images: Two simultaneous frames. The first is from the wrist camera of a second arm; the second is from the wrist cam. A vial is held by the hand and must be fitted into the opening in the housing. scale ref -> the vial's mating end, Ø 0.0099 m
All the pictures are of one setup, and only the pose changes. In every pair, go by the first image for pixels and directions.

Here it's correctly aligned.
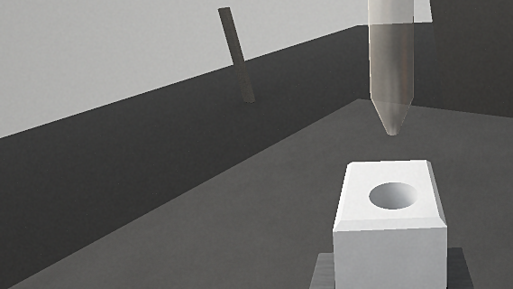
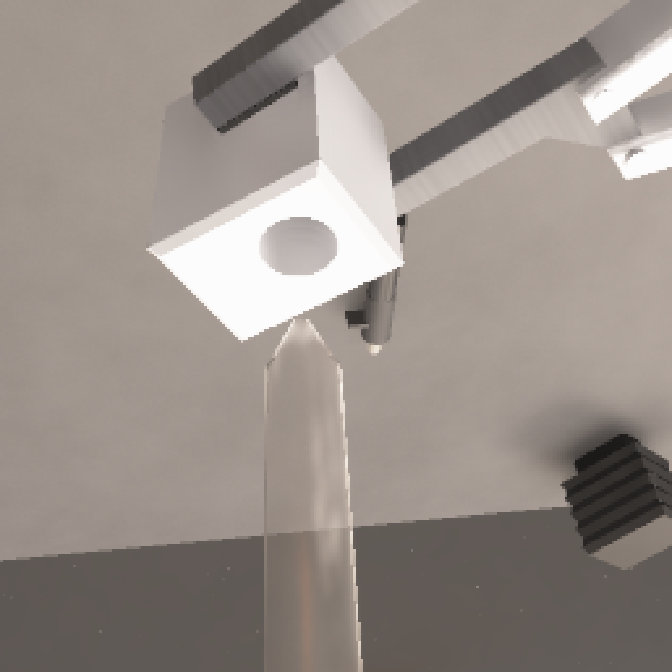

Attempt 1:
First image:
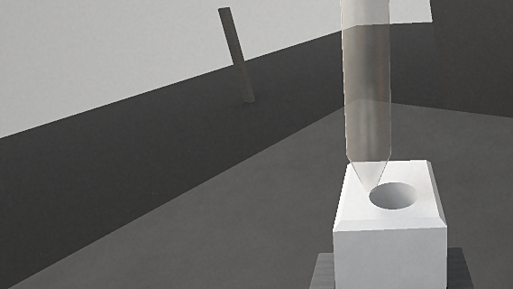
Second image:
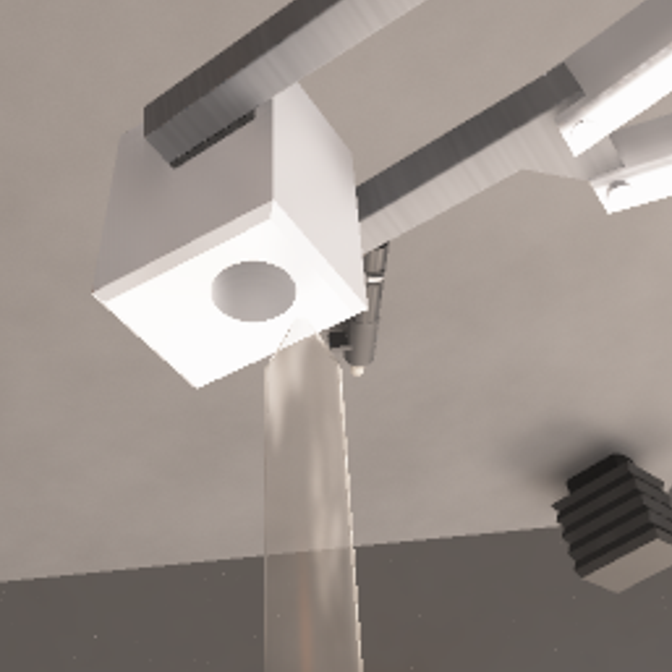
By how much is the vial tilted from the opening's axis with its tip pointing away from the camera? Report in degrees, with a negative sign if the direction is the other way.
0
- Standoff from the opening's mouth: 4.1 mm
